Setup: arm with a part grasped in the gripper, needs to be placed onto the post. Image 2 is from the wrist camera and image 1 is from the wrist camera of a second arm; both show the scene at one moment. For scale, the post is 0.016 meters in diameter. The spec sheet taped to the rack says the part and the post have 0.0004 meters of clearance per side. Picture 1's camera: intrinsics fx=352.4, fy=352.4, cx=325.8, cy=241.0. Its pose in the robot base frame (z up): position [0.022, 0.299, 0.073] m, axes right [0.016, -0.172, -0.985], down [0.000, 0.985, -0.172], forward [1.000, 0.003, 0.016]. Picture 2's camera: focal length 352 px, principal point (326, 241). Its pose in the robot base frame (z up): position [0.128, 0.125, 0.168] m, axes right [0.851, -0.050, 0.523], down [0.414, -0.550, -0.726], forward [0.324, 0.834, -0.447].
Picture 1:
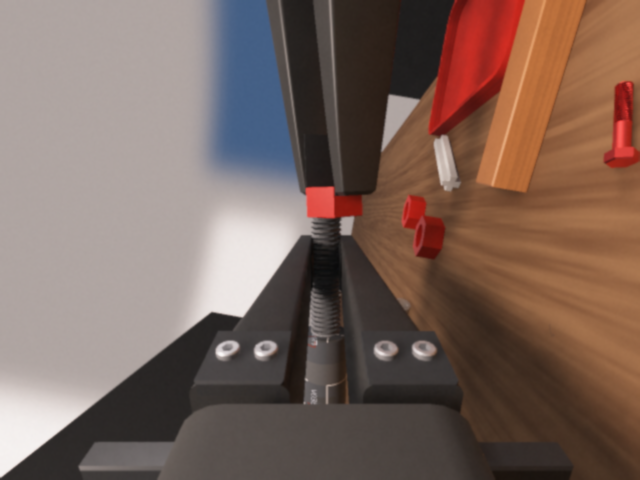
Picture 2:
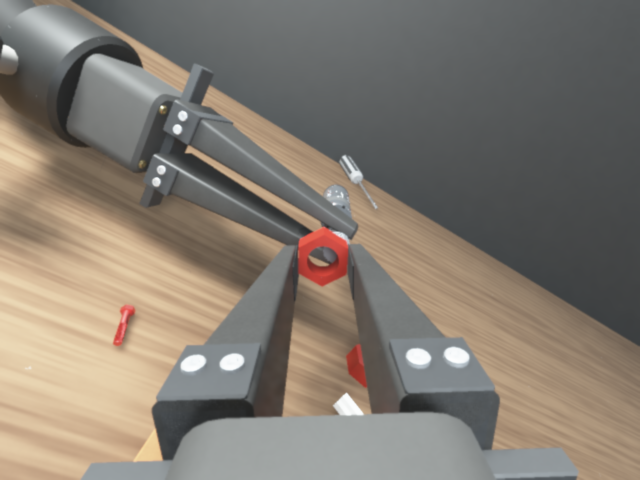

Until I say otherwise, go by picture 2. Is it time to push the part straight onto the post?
Not yet. Swing the part's rear end 2° to the left, pivoting on its leading end. Shift the part 7.4 mm to the right and 0.9 mm toward the viewer. Then slide it straight on.
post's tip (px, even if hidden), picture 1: (326, 215)
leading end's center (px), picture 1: (335, 215)
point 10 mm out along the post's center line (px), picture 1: (326, 195)
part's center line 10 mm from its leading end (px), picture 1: (334, 194)
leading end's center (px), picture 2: (322, 252)
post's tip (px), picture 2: (336, 250)
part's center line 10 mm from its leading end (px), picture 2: (322, 258)
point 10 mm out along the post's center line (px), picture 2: (336, 257)
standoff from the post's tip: 0.9 mm
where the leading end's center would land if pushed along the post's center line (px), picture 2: (322, 251)
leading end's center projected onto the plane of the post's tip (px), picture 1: (335, 217)
